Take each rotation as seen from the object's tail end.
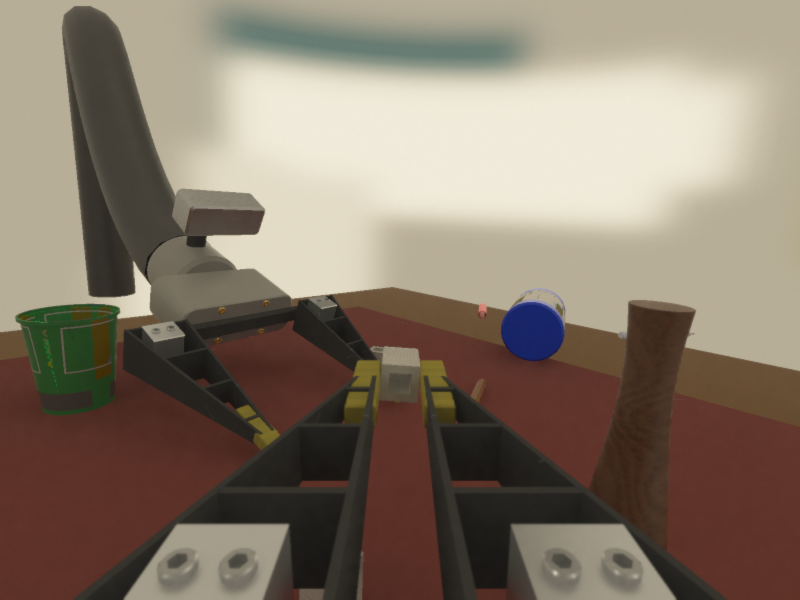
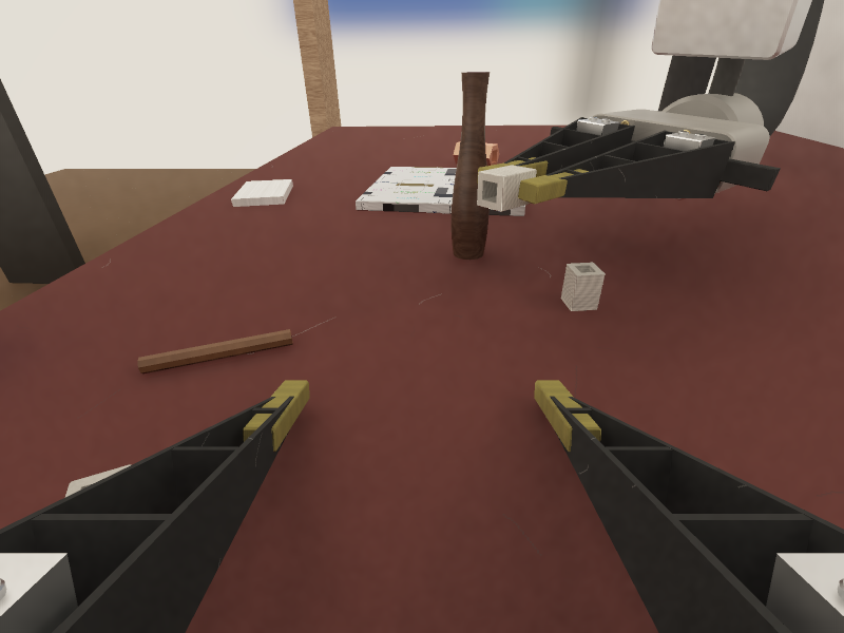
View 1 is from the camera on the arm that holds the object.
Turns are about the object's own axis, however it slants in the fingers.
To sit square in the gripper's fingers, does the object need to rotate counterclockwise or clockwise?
Counterclockwise

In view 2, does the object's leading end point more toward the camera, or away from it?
Toward
